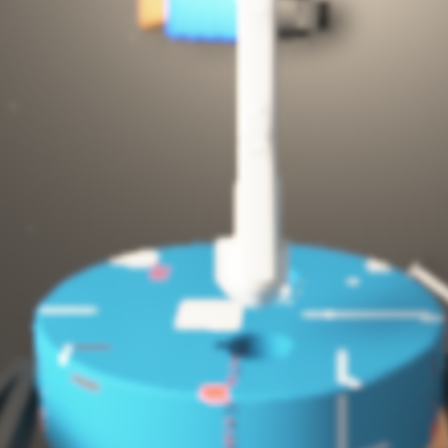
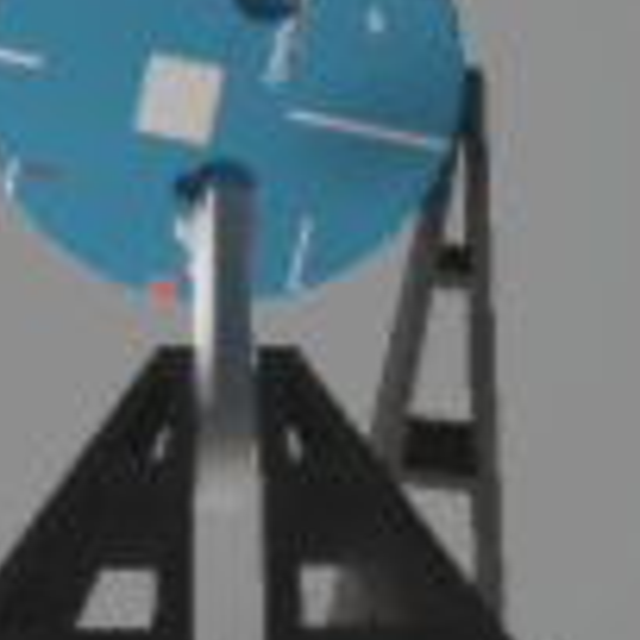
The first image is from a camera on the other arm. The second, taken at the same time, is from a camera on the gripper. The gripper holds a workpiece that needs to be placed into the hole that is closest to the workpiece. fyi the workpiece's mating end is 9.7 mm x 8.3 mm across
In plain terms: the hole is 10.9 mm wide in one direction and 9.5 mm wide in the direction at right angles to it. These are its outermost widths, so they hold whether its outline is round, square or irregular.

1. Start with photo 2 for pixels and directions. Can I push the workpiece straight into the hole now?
Yes. It's lined up and straight, so guide it straight in.
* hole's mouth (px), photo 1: (258, 346)
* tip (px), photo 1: (258, 300)
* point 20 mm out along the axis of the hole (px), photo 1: (258, 206)
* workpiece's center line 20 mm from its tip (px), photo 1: (258, 157)
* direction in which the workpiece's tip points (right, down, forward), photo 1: [0.01, 0.94, 0.34]
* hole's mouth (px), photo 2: (221, 193)
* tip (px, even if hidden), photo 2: (221, 213)
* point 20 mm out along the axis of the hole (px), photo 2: (221, 257)
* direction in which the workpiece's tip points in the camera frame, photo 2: [0.00, -0.37, 0.93]
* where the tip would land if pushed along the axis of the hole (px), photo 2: (221, 193)
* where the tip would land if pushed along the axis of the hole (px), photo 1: (258, 346)

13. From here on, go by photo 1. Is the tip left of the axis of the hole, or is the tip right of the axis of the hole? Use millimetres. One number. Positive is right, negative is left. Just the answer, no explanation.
0.1

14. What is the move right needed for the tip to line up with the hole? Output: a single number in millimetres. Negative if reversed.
-0.1
